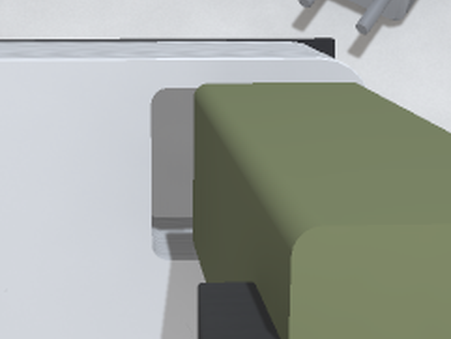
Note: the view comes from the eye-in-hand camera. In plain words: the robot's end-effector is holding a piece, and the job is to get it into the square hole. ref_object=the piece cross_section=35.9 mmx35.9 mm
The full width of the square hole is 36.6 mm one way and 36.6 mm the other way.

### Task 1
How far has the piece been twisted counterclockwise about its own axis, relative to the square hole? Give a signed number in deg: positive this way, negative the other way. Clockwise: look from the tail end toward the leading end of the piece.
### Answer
0
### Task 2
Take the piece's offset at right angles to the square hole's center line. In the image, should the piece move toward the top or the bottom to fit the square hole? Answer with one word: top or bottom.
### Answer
bottom
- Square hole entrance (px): x=237, y=175
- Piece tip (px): x=278, y=169
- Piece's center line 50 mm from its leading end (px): x=318, y=220
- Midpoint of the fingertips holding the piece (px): x=394, y=323
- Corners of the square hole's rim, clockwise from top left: x=150, y=88, x=325, y=86, x=319, y=257, x=152, y=260
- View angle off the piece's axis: 13 degrees
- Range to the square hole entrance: 26.1 cm
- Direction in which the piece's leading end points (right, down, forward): [-0.07, -0.33, 0.94]
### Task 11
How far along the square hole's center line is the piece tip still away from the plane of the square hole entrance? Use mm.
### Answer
Hard to tell when looking along the axis: roughly 0 to 18 mm. A side view would settle it.
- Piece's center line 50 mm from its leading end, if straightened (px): x=318, y=220
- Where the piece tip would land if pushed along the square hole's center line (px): x=276, y=167
